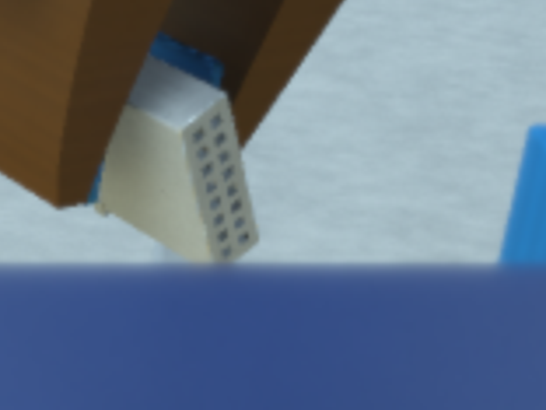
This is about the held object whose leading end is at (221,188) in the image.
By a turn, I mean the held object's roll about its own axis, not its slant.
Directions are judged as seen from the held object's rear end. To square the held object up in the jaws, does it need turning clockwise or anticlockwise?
Anticlockwise
